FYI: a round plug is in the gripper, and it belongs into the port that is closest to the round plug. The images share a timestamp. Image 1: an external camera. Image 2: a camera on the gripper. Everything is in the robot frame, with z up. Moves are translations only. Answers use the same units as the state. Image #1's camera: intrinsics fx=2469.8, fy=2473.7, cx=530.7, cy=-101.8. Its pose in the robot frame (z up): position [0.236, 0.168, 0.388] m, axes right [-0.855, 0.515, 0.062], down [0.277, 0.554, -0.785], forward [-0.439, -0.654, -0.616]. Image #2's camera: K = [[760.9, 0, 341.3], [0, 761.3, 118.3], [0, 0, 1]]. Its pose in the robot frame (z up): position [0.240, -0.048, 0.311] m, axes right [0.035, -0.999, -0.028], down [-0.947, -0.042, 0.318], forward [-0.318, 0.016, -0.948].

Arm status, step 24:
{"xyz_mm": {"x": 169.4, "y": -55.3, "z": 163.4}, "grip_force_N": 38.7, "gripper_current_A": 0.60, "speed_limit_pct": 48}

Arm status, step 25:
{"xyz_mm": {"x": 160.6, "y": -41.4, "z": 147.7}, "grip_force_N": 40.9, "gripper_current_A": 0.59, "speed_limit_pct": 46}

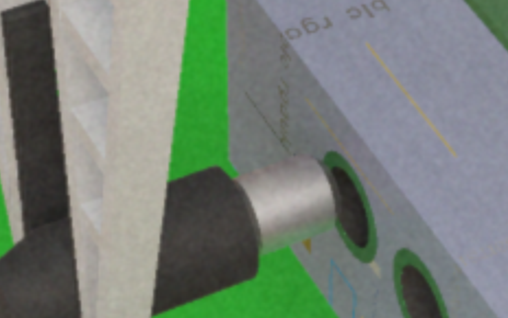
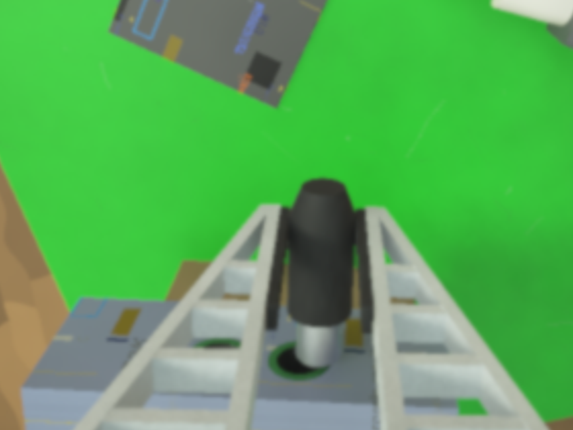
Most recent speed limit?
46%

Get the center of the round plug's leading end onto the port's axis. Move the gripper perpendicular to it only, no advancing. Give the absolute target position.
{"x": 160.6, "y": -36.9, "z": 147.6}
